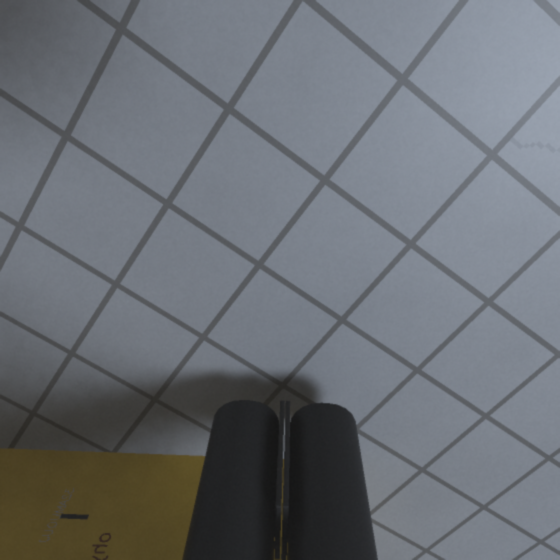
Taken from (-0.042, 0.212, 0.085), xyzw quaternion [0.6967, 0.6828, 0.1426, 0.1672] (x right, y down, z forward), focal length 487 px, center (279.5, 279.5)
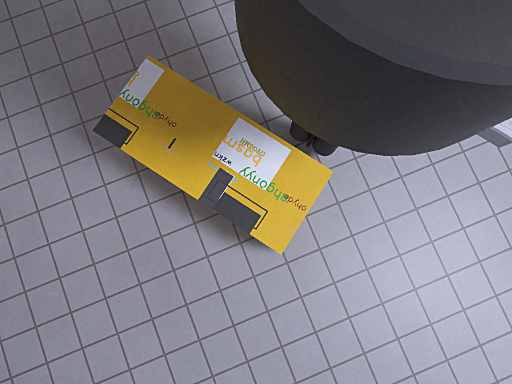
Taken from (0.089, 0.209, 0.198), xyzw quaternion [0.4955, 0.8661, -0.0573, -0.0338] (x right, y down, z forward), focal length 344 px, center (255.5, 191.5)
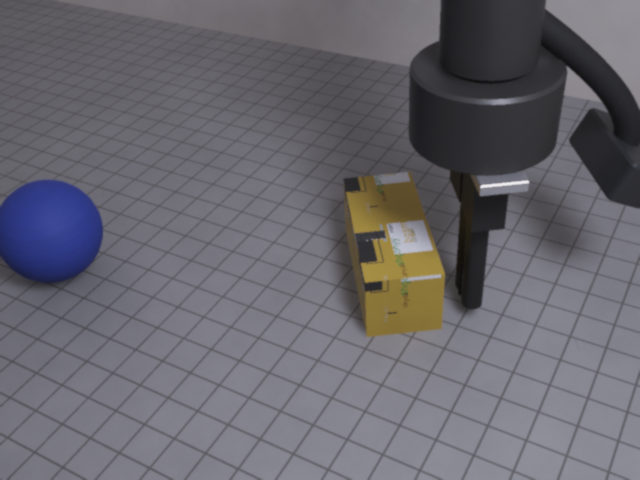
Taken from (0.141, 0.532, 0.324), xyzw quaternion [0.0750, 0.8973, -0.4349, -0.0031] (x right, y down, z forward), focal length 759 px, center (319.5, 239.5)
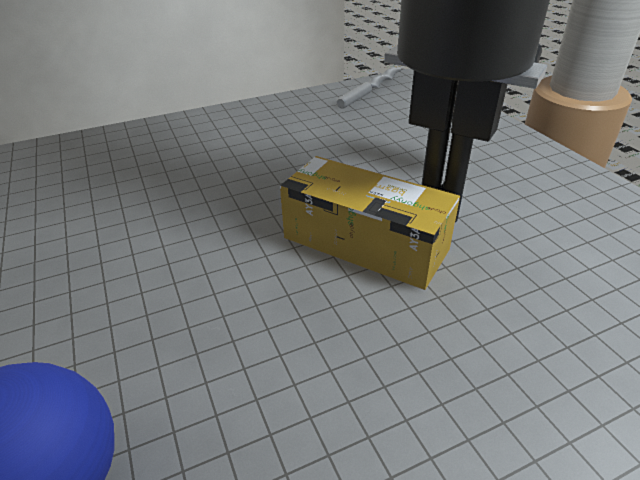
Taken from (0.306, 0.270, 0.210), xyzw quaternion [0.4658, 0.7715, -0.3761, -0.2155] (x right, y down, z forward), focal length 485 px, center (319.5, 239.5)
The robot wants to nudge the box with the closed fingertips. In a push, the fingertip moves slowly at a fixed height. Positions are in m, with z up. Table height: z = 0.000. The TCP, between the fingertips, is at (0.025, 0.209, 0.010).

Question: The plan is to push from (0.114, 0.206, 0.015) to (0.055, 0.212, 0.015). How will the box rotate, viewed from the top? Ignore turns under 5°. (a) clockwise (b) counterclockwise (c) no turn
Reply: b
